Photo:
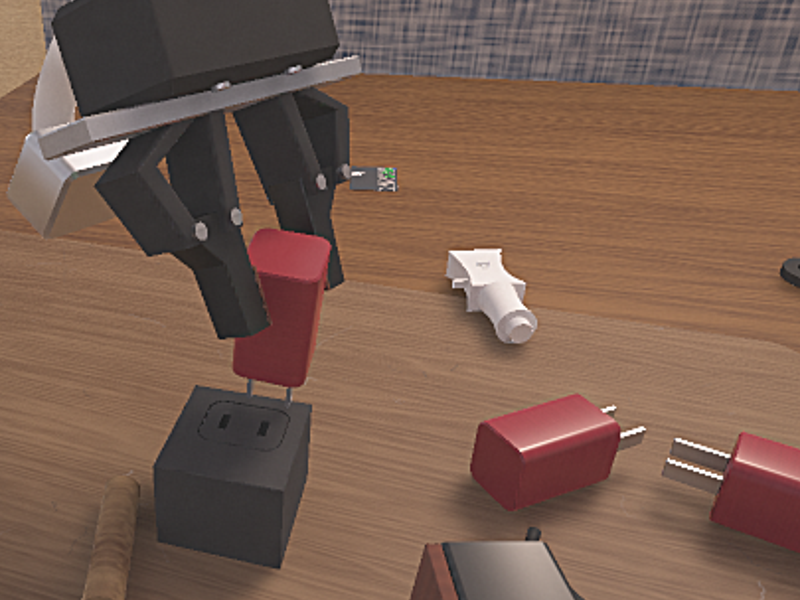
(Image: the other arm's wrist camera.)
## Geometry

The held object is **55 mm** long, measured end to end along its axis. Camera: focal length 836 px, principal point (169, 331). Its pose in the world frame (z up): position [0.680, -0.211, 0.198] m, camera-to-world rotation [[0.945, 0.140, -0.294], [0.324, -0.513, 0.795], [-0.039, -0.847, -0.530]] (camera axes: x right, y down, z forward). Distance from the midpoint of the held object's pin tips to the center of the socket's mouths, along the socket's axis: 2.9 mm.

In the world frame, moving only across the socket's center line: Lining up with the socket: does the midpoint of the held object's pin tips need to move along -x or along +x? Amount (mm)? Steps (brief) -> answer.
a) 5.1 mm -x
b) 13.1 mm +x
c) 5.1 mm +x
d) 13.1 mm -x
Move right ≈ -7.9 mm, along [0.97, 0.23, 0.00]
Move to the far side ≈ -11.1 mm, along [-0.23, 0.97, 0.00]
x: -7.9 × 0.97 + -11.1 × -0.23 = -5.1 mm
Answer: a
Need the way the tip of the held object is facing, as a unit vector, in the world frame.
[-0.08, 0.08, -0.99]
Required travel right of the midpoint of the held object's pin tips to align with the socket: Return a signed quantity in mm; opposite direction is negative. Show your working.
Tip at (269, 397), socket at (244, 424)
Gap along the axis ≈ 2.9 mm
Pushed straight in, it lands at (269, 404)
Its miss has a component of 24.8 px right
Scale that way ≈ 3.13 px/mm
Offset = 24.8 / 3.13 = 7.9 mm
Answer: -7.9
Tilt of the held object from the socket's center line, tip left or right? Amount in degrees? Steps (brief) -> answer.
Tip at (269, 397)
50 mm back along its center line: (284, 268)
If it were straight, that would be at (273, 260)
The difference has a component of 11.0 px right
At about 3.47 px/mm, that's 11.0 / 3.47 = 3.2 mm
Its back end leans asin(3.2 / 50) = 4° that way, so its tip points left
Answer: 4° left
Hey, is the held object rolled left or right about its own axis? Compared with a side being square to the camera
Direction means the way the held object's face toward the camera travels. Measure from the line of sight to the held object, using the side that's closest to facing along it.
left
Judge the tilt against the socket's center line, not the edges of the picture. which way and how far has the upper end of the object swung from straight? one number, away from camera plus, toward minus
-5°
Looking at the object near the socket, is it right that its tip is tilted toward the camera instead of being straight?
No
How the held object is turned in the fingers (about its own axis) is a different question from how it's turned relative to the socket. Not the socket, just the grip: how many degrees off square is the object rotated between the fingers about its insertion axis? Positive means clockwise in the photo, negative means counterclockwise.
-23°
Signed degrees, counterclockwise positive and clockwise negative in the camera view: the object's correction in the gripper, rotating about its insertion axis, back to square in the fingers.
-23°
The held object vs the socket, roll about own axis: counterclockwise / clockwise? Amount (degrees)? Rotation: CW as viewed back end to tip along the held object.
1° counterclockwise
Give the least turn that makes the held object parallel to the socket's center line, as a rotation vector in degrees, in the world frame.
[-4, -5, 0]
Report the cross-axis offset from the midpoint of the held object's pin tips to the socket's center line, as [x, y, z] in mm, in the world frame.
[-5.2, -12.6, 0.0]
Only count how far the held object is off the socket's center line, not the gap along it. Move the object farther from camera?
No
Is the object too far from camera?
Yes
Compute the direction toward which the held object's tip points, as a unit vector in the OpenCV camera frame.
[-0.01, 0.79, 0.61]
